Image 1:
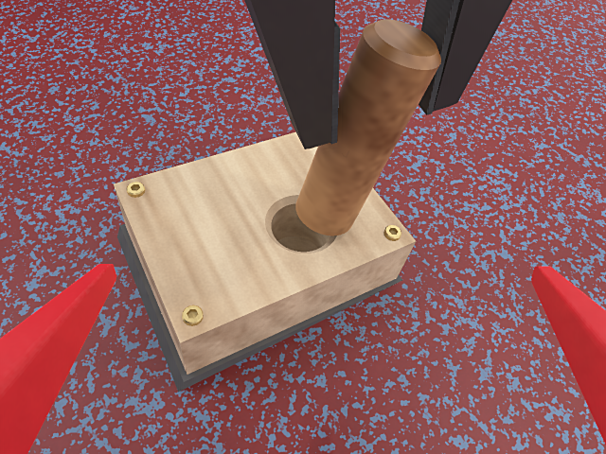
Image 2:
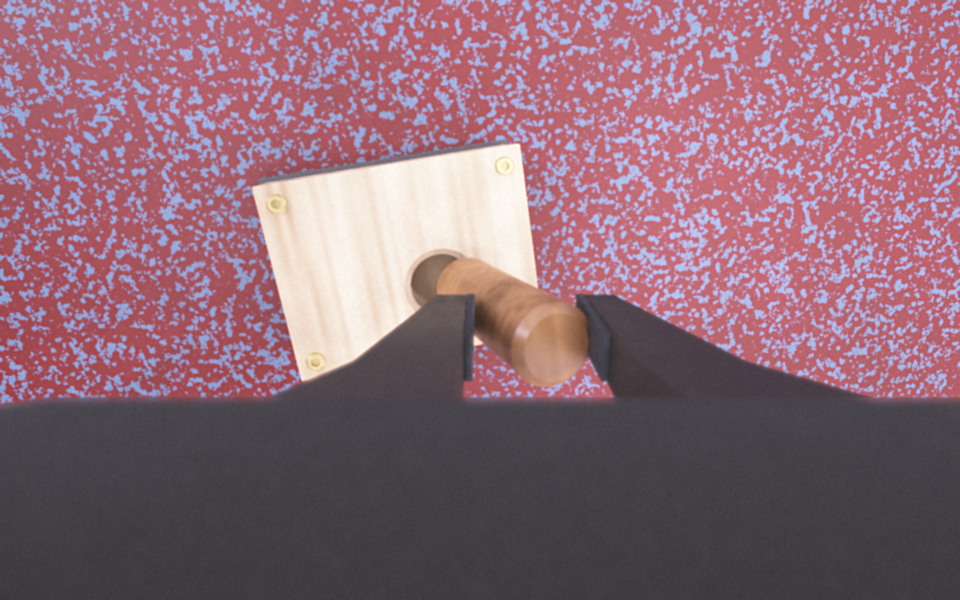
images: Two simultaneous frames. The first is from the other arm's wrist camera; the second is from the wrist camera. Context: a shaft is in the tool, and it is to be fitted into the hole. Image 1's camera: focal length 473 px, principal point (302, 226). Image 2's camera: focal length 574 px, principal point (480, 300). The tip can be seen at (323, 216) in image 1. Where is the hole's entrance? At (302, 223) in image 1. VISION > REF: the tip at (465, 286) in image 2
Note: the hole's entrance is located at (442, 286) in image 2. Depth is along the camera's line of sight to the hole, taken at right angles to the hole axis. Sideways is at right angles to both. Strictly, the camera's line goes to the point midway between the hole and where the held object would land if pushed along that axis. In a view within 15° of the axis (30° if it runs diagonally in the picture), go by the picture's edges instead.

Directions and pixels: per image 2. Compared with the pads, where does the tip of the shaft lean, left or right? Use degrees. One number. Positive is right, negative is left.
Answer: -20

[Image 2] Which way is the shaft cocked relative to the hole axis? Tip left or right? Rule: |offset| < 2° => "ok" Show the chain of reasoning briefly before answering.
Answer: Tip at (465, 286)
50 mm back along its center line: (534, 333)
If it were straight, that would be at (498, 338)
The difference has a component of 34.7 px right
At about 4.46 px/mm, that's 34.7 / 4.46 = 7.8 mm
Its rear end leans asin(7.8 / 50) = 9° that way, so its tip points left
Answer: left

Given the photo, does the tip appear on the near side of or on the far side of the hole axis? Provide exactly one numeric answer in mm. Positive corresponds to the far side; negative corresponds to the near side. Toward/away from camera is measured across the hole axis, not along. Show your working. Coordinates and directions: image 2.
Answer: Image 2: tip at (465, 286), hole at (442, 286)
Image 1: tip at (323, 216), hole at (302, 223)
Let g be the gap along the axis, d the offset away from image 2's camera, and s the offset to the right in image 2
s ≈ 5.9 mm
In image 2 it looks 3.2 mm out along the axis: 0.25 g + 0.97 d - 0.07 s = 3.2
In image 1 it looks 3.3 mm out along the axis: 0.62 g - 0.43 d + 0.65 s = 3.3
Solving: g = 1.5 mm, d = 3.3 mm
Answer: 3.3

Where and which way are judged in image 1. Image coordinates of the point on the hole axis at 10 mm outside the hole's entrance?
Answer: (306, 202)

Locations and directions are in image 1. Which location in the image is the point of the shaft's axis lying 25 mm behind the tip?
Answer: (350, 157)

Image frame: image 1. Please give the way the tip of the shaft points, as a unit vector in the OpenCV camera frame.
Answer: [-0.27, 0.64, 0.72]

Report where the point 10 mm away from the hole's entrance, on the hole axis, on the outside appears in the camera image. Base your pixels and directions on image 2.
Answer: (446, 293)

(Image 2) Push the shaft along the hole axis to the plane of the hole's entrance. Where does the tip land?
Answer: (464, 285)

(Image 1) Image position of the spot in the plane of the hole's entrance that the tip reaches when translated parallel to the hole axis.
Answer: (322, 219)
